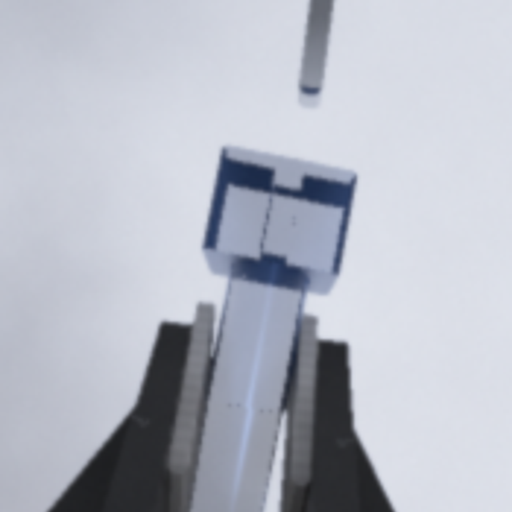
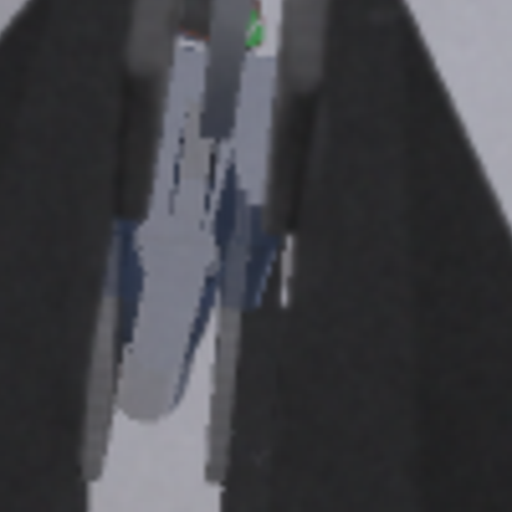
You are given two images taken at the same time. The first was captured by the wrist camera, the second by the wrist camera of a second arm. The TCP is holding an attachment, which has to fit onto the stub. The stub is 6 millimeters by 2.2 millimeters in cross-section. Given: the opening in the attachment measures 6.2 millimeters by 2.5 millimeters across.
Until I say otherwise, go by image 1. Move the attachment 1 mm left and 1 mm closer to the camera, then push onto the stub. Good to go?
Not yet. That move goes the wrong way. Swing the attachment's back end 3° right and 4° farther from the camera, pivoting on its leading end. Move the attachment 1 mm right and 1 mm closer to the camera. Then push it straight on.
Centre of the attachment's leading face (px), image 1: (288, 179)
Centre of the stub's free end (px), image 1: (308, 101)
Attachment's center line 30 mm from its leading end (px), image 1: (227, 500)
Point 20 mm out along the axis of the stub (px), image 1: (280, 317)
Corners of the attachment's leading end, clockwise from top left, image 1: (221, 142), (359, 170), (343, 209), (228, 186)
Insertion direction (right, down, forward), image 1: [0.13, -0.99, 0.00]
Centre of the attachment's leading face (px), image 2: (201, 140)
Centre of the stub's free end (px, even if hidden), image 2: (220, 102)
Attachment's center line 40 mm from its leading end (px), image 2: (149, 375)
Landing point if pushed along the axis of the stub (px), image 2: (206, 91)
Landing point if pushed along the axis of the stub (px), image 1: (298, 102)
